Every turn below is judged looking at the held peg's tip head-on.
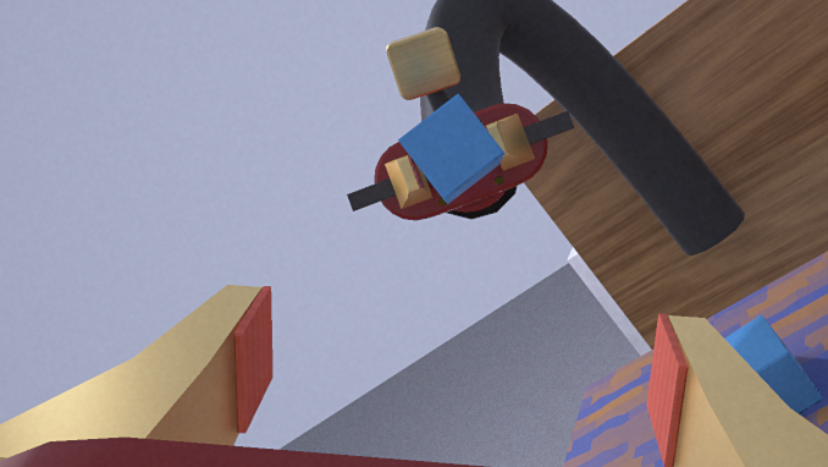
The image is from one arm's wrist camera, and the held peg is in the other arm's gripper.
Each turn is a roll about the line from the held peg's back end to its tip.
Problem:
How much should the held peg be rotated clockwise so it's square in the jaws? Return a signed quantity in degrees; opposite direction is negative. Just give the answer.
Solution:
17
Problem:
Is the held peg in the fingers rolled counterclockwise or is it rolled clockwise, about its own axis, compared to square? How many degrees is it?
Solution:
counterclockwise, 17°
